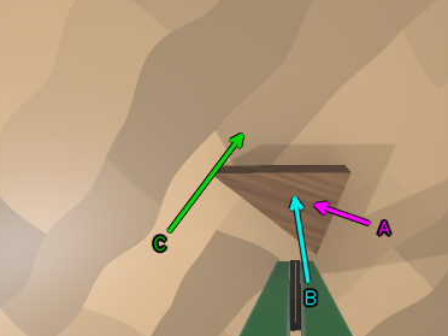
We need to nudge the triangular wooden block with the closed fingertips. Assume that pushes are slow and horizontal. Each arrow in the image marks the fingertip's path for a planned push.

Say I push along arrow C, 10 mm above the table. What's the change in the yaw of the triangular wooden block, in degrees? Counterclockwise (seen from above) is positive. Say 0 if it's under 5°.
-41
